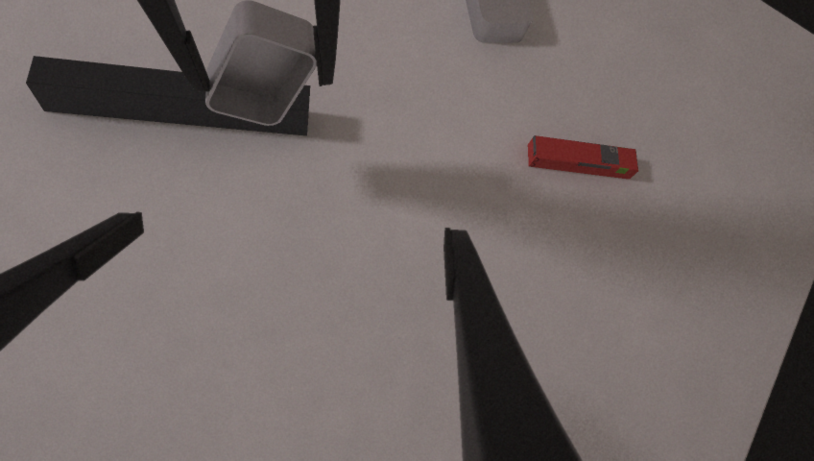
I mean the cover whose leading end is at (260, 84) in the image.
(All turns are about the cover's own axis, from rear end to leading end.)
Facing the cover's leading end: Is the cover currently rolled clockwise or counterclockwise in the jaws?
clockwise

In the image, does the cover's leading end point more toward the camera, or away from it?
toward
